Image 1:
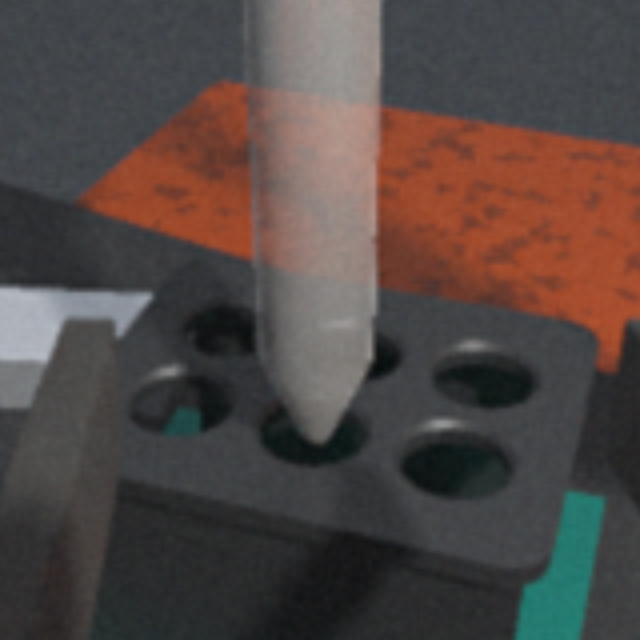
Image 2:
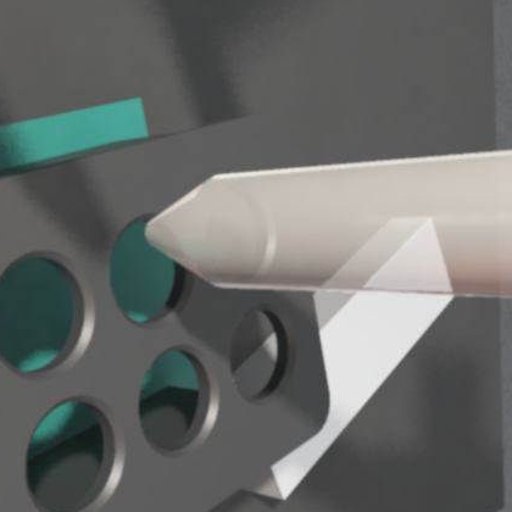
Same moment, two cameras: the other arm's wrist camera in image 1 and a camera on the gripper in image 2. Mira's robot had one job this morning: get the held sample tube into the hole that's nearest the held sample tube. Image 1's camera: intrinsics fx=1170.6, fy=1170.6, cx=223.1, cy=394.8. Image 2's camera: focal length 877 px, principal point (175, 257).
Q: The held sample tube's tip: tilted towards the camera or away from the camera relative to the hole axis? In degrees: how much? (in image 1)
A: towards, 1°
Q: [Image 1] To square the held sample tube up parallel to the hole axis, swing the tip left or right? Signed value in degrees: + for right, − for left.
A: -1
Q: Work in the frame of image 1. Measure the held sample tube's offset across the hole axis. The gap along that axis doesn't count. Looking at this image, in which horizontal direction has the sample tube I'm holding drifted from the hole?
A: To the right.
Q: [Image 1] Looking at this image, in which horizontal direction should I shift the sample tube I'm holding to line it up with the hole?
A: To the left.
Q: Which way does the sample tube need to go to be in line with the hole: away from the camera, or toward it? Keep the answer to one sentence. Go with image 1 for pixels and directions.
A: It needs to go away from the camera.
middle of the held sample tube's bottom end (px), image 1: (316, 433)
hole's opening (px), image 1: (312, 427)
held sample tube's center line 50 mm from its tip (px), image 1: (313, 192)
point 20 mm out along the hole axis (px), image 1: (313, 345)
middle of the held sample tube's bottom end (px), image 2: (154, 232)
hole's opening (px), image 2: (153, 271)
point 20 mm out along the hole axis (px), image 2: (226, 272)
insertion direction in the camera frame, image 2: [-0.70, 0.00, 0.72]
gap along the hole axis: 6.4 mm
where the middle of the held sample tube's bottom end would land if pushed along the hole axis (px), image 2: (132, 233)
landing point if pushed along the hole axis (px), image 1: (315, 459)
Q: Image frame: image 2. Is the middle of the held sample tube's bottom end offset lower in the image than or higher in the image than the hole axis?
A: higher
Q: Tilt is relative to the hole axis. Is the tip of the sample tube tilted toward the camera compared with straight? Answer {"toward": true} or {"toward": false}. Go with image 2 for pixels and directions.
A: {"toward": true}
